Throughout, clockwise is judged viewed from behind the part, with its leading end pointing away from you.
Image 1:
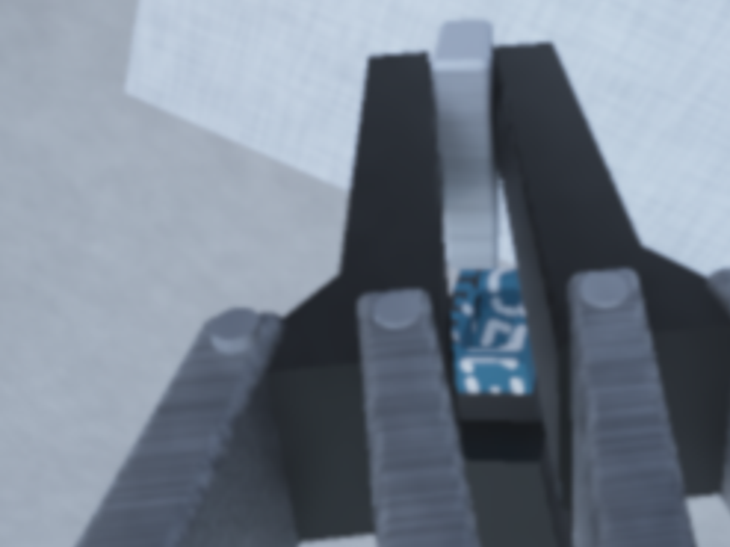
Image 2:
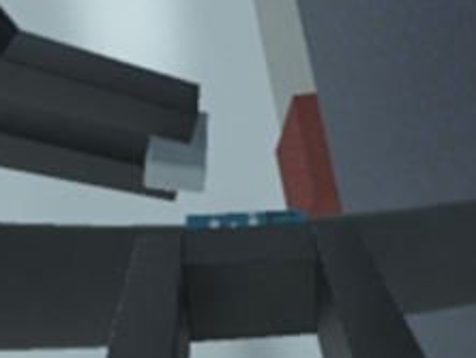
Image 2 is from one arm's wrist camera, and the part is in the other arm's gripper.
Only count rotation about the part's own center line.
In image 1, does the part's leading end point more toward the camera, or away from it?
Away
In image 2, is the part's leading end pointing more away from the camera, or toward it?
Toward
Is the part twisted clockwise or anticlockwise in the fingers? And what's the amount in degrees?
7.7 degrees clockwise
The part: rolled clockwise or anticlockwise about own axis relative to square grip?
Clockwise
